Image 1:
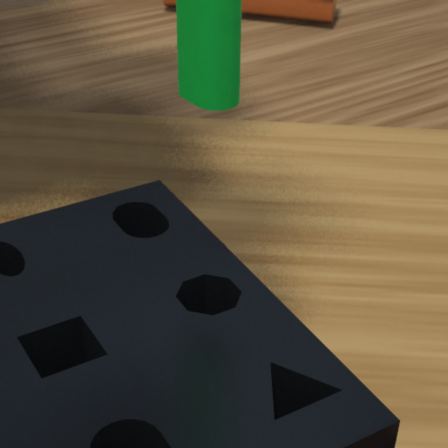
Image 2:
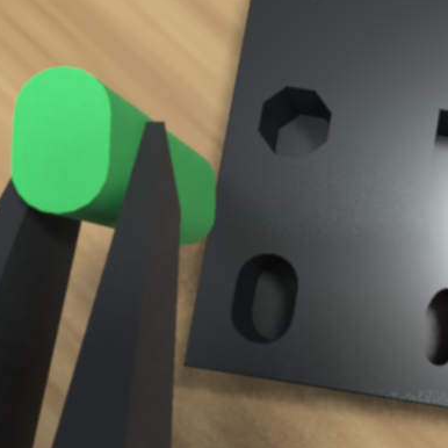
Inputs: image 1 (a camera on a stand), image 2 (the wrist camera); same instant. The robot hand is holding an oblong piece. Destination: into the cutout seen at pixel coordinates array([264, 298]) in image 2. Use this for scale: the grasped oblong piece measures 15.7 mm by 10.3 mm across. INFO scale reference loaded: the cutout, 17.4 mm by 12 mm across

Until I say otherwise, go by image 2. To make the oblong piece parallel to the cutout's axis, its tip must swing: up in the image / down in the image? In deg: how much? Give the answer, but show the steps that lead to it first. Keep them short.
Tip at (184,198)
50 mm back along its center line: (111,163)
If it were straight, that would be at (112,156)
The difference has a component of 7.0 px down in the image
At about 7.97 px/mm, that's 7.0 / 7.97 = 0.9 mm
Its rear end leans asin(0.9 / 50) = 1° that way, so its tip points up in the image
Answer: Down, 1°

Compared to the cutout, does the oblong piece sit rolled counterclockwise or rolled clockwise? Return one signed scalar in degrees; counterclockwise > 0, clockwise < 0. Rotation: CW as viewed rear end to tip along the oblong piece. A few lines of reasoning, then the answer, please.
Across its tip, its midline runs from (182,244) to (185,151)
Matched to the cutout, that would run from (175,244) to (192,152)
So it's rolled about 9° counterclockwise
Answer: 9

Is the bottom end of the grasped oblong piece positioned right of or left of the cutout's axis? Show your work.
Tip at (184,198), cutout at (264,298)
Gap along the axis ≈ 37.3 mm
Pushed straight in, it lands at (217,218)
Its miss has a component of 48.4 px left
Scale that way ≈ 5.1 px/mm
Offset = 48.4 / 5.1 = 9.5 mm
Answer: Left

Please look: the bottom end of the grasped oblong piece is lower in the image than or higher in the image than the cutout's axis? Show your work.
Tip at (184,198), cutout at (264,298)
Gap along the axis ≈ 37.3 mm
Pushed straight in, it lands at (217,218)
Its miss has a component of 80.4 px up in the image
Scale that way ≈ 5.12 px/mm
Offset = 80.4 / 5.12 = 15.7 mm
Answer: Higher
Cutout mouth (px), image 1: (140,218)
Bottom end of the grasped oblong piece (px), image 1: (208,96)
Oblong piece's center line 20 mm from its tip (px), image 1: (208,8)
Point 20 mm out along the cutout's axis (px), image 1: (137,149)
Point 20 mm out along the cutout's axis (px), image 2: (251,295)
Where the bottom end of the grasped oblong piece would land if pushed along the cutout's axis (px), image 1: (208,233)
